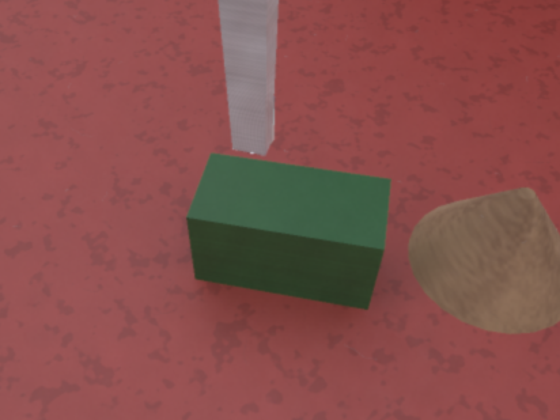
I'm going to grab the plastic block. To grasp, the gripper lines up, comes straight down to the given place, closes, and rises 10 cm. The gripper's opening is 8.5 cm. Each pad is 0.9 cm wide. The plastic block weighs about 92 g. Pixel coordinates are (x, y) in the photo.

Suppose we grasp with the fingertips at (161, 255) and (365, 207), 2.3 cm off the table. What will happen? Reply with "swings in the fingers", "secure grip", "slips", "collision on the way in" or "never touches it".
collision on the way in
